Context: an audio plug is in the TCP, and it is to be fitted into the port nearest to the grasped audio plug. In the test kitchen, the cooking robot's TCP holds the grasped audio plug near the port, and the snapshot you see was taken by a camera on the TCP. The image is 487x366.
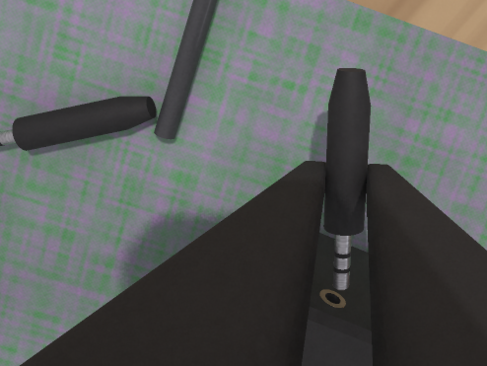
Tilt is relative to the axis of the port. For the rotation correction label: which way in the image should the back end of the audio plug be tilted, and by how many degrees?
Right, 21°
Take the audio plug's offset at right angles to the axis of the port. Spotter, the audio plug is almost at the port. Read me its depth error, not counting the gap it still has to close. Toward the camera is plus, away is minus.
+0.9 mm
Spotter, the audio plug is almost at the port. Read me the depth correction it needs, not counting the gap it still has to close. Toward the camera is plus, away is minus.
-0.9 mm
